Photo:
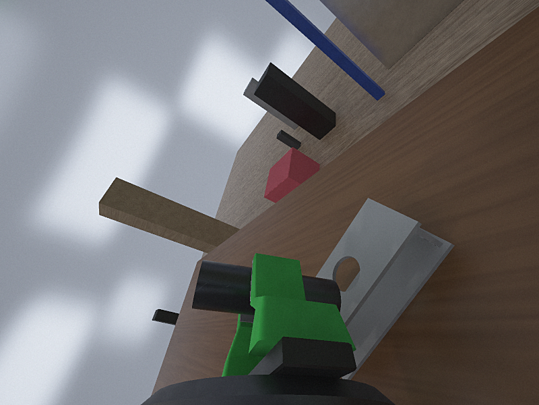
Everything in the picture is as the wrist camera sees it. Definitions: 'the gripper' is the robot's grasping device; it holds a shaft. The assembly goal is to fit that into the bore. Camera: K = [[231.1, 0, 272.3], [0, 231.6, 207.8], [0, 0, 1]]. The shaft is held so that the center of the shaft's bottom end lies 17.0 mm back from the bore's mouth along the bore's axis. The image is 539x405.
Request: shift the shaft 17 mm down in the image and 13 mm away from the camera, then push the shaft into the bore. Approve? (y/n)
No. That move goes the wrong way. Tilt the shaft's rear end 11.1 degrees up in the image and 13.5 degrees towards the camera, pivoting on its leading end. Move the shaft 17 mm up in the image and 13 mm away from the camera. Then slide it straight in.
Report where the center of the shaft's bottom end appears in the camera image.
[330, 301]
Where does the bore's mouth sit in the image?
[345, 273]
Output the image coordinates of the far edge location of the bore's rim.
[333, 269]
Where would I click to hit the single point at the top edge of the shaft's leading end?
[332, 279]
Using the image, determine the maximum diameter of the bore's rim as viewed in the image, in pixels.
36
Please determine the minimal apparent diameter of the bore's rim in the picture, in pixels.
27
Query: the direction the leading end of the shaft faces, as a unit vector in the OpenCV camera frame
[0.96, 0.20, 0.20]
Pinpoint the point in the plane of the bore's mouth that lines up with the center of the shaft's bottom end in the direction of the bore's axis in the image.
[353, 309]
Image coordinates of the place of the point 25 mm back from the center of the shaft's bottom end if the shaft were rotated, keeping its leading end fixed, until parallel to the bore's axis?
[290, 287]
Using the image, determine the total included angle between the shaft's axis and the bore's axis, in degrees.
17.5
